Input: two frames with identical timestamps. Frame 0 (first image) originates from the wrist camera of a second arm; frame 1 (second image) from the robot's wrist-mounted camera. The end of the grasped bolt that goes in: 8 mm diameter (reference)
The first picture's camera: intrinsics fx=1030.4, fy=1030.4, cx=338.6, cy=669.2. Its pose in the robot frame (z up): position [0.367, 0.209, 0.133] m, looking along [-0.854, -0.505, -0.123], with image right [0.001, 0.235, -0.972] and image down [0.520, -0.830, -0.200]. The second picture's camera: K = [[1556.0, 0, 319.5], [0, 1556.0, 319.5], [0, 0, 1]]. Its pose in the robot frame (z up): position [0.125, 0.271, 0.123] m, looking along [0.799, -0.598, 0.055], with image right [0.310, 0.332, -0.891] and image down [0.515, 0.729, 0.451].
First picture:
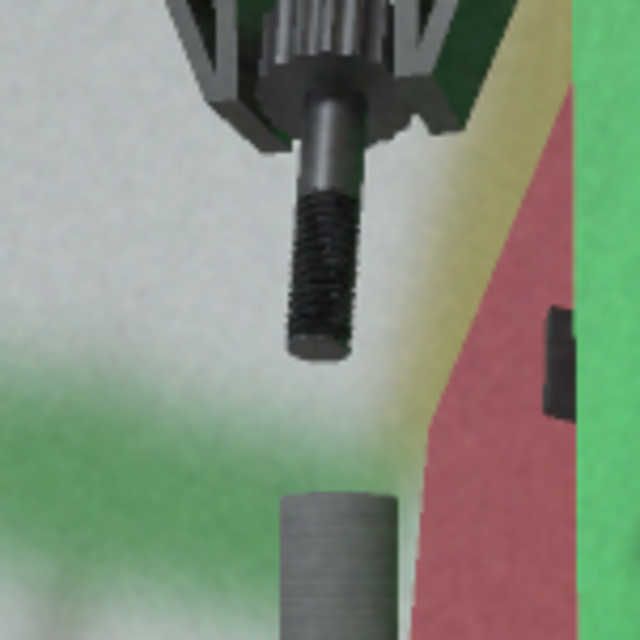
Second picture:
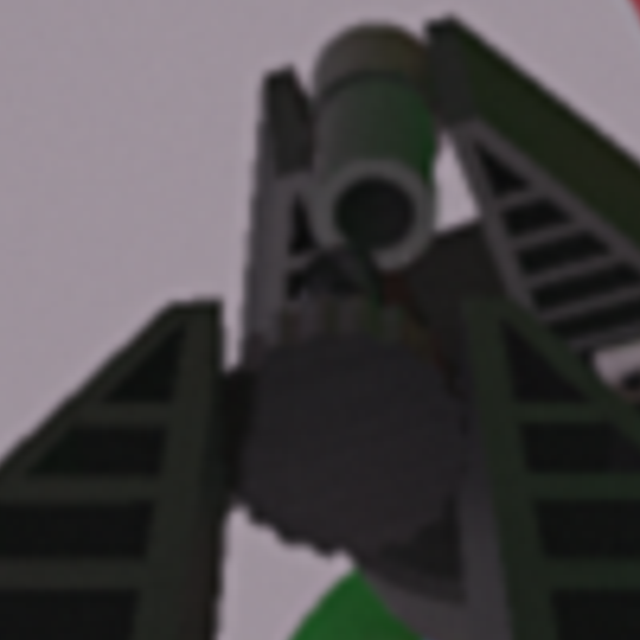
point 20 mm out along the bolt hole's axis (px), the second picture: (372, 305)
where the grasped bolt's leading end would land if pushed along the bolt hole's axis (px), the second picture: (346, 205)
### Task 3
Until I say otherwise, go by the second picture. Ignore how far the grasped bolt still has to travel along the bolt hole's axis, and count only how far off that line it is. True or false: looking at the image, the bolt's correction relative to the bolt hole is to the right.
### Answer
True
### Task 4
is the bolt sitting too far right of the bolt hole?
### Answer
no
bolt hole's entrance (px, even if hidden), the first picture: (339, 496)
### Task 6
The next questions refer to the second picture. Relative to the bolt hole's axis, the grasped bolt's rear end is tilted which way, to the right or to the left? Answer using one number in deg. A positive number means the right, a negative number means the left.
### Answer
1
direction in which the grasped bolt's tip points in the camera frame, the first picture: [-0.07, 1.00, -0.05]
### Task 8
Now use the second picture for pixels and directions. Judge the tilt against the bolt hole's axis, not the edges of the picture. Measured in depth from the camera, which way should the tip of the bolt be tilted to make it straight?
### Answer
Toward the camera
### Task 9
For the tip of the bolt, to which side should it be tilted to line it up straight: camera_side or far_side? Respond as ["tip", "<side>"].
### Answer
["tip", "camera_side"]
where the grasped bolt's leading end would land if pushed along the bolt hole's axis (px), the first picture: (318, 498)
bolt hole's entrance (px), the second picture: (374, 214)
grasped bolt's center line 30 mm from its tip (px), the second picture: (343, 407)
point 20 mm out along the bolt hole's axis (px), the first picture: (339, 319)
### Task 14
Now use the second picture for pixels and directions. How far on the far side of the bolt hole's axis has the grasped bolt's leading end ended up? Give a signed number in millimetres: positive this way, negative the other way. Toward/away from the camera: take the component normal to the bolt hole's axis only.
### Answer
-1
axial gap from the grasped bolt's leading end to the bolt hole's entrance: 17 mm
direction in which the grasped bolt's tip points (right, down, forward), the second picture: [0.01, -0.36, 0.93]
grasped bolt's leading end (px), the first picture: (317, 351)
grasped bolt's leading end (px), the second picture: (342, 279)
